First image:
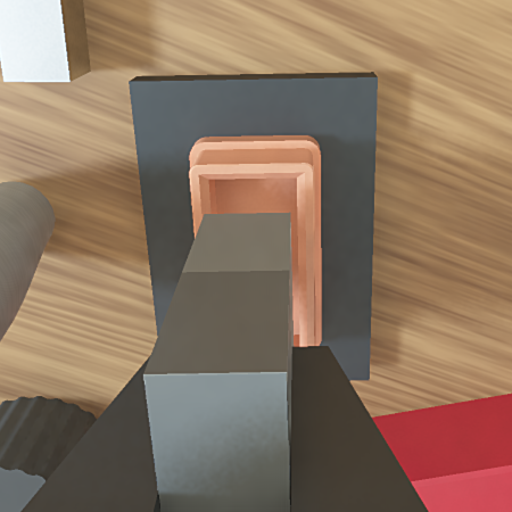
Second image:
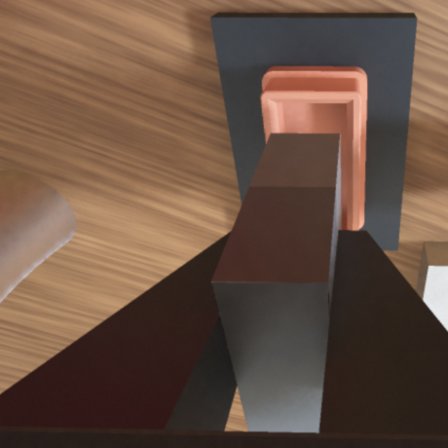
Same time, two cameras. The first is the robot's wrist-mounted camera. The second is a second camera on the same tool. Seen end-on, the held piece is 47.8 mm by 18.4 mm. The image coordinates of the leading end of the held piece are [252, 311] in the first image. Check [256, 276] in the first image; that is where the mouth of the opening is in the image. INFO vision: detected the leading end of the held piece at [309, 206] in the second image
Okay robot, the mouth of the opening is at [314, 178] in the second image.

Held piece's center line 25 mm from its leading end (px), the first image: [243, 383]
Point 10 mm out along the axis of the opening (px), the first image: [253, 296]
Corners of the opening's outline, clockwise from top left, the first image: [207, 182], [296, 180], [300, 360], [220, 361]
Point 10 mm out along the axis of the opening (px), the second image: [311, 195]
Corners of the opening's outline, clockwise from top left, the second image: [275, 105], [346, 105], [347, 239], [288, 238]
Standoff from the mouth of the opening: 16.0 mm
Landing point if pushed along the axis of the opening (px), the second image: [314, 178]
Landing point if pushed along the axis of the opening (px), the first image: [256, 276]
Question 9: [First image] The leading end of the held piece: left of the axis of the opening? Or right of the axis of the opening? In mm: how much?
0.0 mm
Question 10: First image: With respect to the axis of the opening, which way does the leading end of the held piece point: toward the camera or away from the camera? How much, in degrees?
0°
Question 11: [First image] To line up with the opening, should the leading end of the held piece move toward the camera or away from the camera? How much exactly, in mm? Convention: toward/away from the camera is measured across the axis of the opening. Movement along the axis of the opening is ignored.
0.1 mm toward
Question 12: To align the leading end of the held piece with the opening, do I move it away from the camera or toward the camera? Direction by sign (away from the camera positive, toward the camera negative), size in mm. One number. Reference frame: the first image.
-0.1
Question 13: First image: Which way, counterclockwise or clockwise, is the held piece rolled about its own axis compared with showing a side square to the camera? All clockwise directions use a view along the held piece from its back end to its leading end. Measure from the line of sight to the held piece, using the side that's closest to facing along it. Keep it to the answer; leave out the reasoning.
Counterclockwise
